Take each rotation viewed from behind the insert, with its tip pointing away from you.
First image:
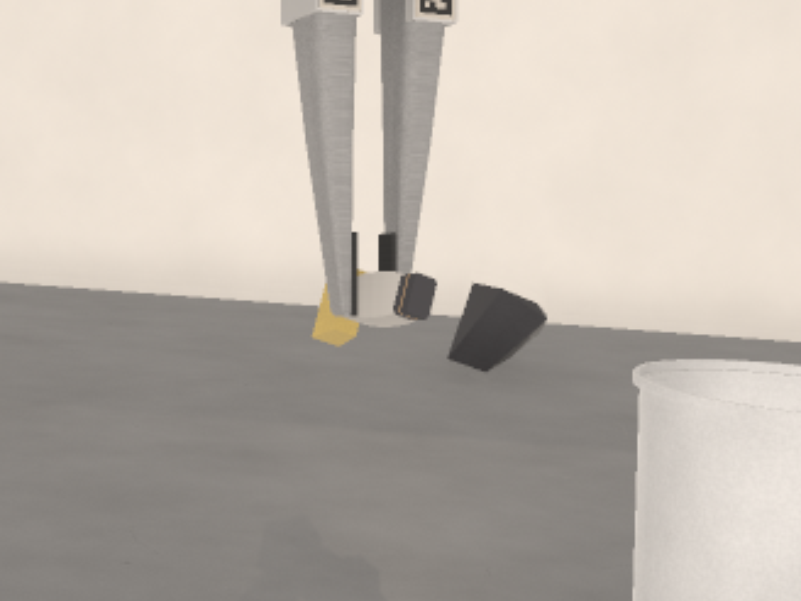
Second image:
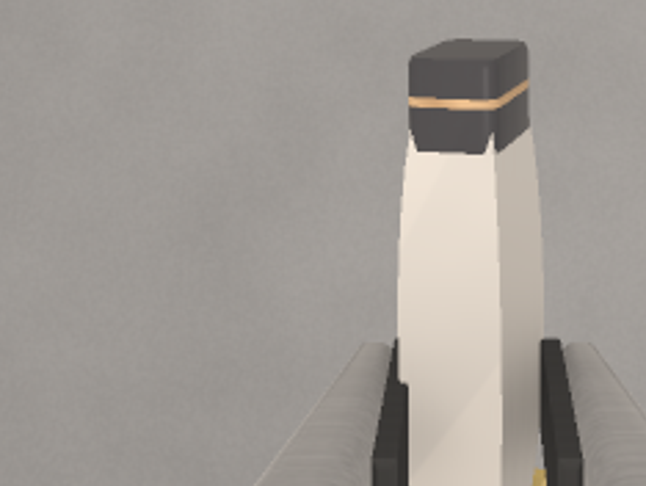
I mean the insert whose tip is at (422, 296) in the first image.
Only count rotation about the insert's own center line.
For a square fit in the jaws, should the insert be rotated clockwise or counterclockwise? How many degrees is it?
clockwise, 17°
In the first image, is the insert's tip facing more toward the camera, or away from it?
toward
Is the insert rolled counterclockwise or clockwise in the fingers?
counterclockwise
